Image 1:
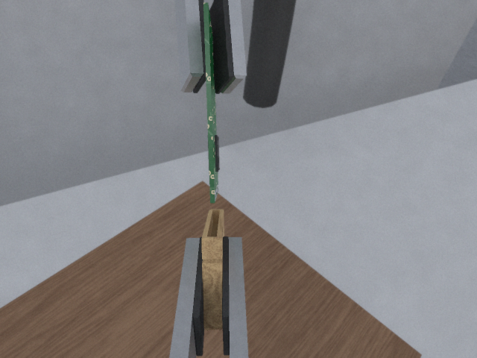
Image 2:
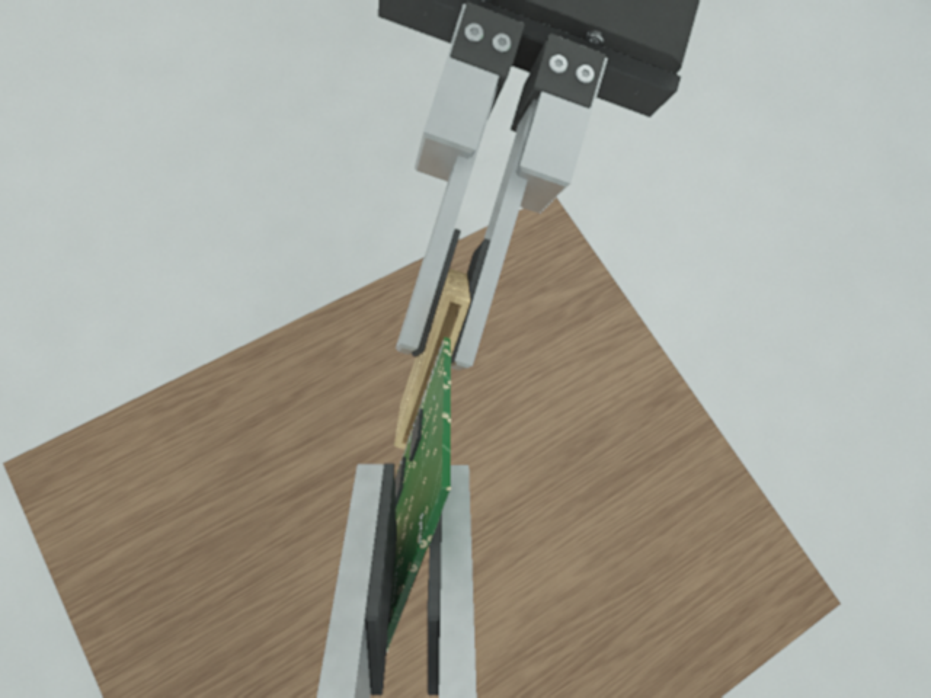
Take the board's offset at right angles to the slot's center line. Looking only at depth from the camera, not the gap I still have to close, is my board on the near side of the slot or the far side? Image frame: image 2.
It's on the far side.
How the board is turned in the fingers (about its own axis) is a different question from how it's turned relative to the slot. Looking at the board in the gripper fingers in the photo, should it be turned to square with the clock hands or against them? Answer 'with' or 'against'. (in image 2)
against
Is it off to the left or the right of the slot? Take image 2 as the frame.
left
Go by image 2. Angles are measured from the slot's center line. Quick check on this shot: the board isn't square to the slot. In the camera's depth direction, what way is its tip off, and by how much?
Toward the camera, 3.2°
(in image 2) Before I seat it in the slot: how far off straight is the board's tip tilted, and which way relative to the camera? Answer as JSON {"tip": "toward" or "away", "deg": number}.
{"tip": "toward", "deg": 3.2}
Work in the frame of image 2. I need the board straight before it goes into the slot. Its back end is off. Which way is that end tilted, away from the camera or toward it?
Away from the camera.
